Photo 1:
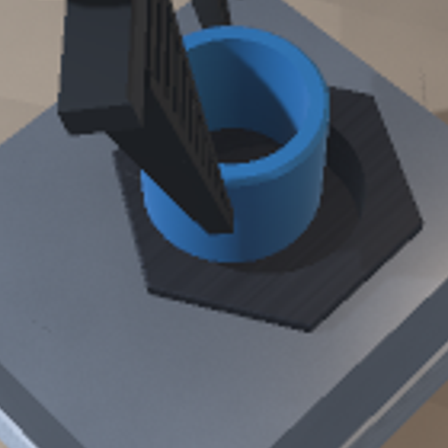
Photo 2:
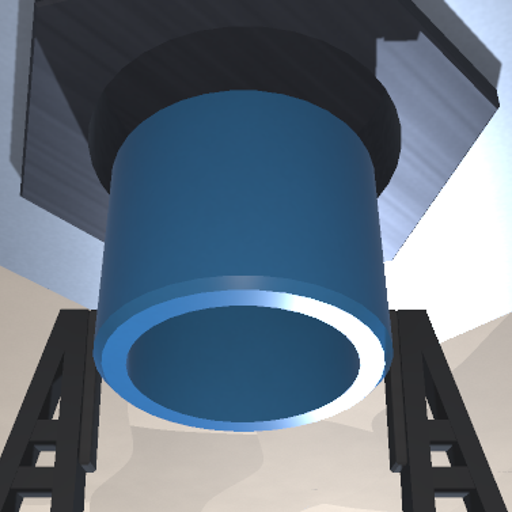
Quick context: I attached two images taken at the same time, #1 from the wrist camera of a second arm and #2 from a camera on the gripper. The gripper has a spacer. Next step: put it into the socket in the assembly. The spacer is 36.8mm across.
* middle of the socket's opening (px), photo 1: x=265, y=186
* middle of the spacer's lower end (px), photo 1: x=232, y=184
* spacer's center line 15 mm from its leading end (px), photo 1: x=231, y=143
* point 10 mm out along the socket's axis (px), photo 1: x=266, y=158
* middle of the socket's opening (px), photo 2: x=244, y=156
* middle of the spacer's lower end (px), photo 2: x=243, y=191
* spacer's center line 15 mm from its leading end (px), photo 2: x=243, y=277
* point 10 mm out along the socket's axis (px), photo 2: x=245, y=213
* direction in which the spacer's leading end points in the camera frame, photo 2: [0.00, -0.85, 0.52]
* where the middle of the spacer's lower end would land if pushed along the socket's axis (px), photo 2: x=243, y=190
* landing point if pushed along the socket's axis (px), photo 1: x=232, y=185

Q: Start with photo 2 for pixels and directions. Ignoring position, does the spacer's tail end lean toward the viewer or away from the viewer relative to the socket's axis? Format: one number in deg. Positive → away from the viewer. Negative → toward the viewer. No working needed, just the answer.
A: 0

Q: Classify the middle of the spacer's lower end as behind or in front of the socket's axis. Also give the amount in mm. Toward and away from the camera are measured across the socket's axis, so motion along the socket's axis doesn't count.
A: behind, 6.9 mm

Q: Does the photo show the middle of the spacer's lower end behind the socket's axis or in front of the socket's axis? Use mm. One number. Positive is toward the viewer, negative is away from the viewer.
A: -6.9
